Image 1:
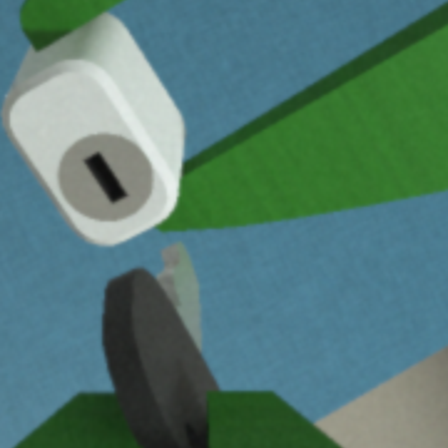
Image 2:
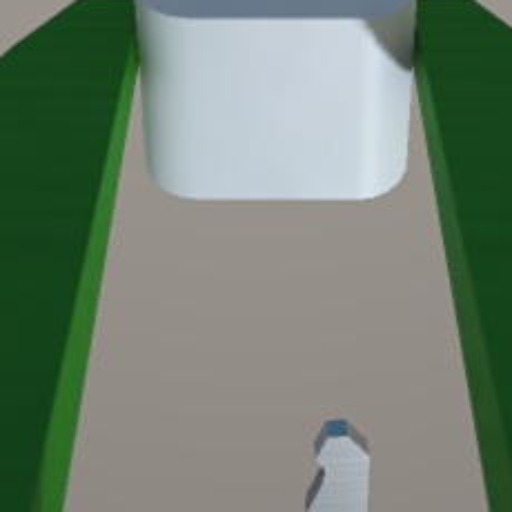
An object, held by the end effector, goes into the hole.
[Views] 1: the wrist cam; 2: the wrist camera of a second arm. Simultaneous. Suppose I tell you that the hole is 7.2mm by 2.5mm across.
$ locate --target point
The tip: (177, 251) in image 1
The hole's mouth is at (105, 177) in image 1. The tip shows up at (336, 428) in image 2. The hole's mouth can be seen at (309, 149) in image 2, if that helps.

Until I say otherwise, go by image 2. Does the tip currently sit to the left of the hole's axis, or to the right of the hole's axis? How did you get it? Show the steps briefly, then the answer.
Tip at (336, 428), hole at (309, 149)
Gap along the axis ≈ 27.1 mm
Pushed straight in, it lands at (342, 237)
Its miss has a component of 35.2 px to the right
Scale that way ≈ 10.41 px/mm
Offset = 35.2 / 10.41 = 3.4 mm
Answer: right

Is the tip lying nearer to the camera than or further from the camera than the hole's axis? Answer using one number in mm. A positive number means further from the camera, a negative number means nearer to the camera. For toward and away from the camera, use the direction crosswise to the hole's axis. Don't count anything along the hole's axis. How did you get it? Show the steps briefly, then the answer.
Image 2: tip at (336, 428), hole at (309, 149)
Image 1: tip at (177, 251), hole at (105, 177)
Let g be the gap along the axis, d the offset away from image 2's camera, and s the offset to the right in image 2
s ≈ 3.4 mm
In image 2 it looks 26.7 mm out along the axis: 0.71 g - 0.71 d + 0.01 s = 26.7
In image 1 it looks 6.1 mm out along the axis: 0.41 g + 0.67 d + 0.61 s = 6.1
Solving: g = 27.0 mm, d = -10.5 mm
Answer: -10.5

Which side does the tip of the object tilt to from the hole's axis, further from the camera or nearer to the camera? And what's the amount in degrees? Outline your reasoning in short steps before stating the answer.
Tip at (336, 428)
10 mm back along its center line: (335, 496)
If it were straight, that would be at (334, 490)
The difference has a component of 6.5 px nearer to the camera
At about 9.49 px/mm, that's 6.5 / 9.49 = 0.7 mm
Its rear end leans asin(0.7 / 10) = 4° that way, so its tip points further from the camera
Answer: 4° further
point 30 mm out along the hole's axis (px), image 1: (78, 287)
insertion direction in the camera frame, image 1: [0.08, -0.37, 0.93]
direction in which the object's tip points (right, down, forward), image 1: [0.02, -0.33, 0.94]
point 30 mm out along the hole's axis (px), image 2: (306, 352)
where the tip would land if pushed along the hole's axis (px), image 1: (188, 157)
